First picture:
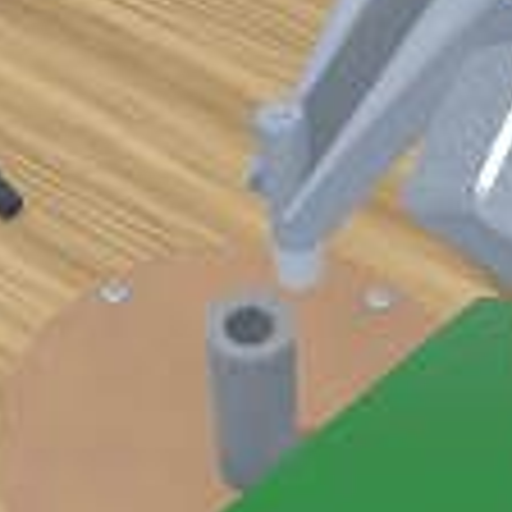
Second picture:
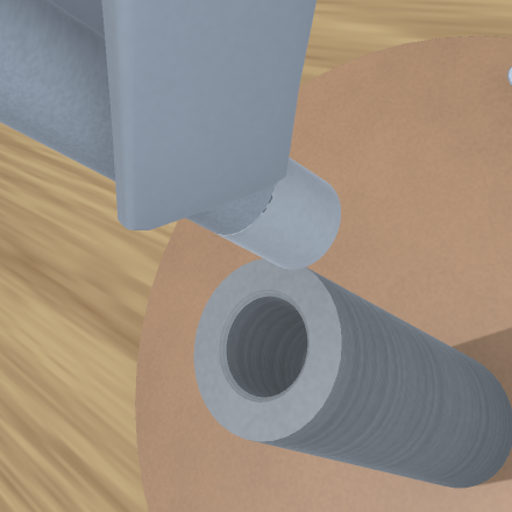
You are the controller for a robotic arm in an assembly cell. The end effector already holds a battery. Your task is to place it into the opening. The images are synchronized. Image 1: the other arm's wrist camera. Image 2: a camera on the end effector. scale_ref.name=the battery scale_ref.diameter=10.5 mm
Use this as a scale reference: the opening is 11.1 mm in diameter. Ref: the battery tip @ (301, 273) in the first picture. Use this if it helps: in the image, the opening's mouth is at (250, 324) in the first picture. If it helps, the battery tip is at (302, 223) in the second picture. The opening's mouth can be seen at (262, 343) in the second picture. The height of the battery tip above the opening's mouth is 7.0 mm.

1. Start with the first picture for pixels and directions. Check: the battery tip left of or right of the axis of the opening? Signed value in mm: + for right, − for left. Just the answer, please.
11.7
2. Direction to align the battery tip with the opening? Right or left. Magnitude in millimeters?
11.7 mm left
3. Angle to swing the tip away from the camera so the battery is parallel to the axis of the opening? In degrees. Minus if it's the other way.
4
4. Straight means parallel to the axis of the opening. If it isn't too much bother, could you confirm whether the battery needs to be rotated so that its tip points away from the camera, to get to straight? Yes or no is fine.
Yes
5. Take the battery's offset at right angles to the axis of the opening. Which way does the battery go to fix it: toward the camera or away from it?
Toward the camera, 8.1 mm.
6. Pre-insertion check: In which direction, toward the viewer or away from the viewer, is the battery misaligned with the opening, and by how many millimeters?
Away from the viewer, 8.1 mm
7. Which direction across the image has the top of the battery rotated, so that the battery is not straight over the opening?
Left
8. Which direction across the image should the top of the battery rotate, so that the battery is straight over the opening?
Right
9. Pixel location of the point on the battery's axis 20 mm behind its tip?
(291, 205)
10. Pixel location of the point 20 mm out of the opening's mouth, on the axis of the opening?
(246, 263)
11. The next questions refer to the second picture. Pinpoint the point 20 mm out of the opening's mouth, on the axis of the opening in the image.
(148, 299)
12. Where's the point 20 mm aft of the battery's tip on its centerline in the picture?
(172, 147)
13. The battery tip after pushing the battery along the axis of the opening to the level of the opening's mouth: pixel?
(334, 243)
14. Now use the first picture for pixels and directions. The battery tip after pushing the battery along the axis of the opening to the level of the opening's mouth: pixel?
(301, 294)
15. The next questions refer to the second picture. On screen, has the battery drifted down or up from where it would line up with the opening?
Up
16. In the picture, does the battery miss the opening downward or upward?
It misses upward in the picture.
